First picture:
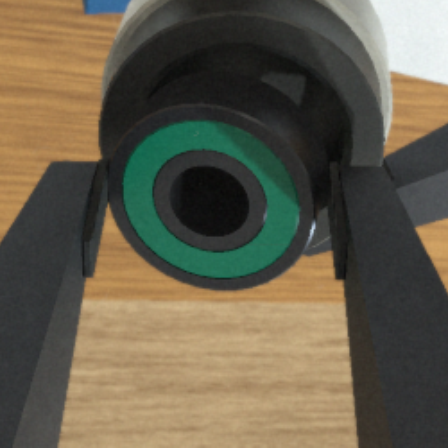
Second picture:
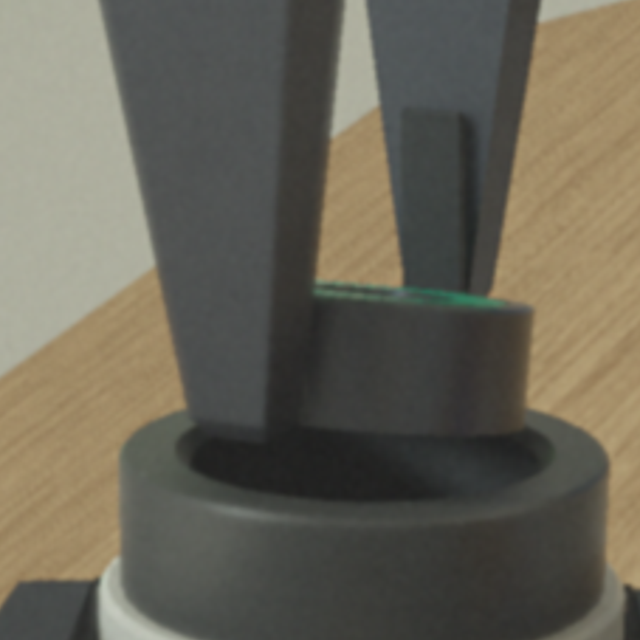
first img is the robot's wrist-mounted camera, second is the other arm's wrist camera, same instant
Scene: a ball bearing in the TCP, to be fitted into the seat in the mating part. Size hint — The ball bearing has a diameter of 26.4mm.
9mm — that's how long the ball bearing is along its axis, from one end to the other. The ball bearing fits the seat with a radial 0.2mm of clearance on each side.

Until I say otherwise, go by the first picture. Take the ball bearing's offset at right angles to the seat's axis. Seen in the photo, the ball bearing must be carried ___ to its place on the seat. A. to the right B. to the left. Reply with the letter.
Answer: A

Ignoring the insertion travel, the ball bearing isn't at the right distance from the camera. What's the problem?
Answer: It's too far from the camera.

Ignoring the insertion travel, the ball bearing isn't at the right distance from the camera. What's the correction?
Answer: Bring it closer to the camera.

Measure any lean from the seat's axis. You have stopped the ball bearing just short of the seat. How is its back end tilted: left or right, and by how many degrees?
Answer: Left, 9°
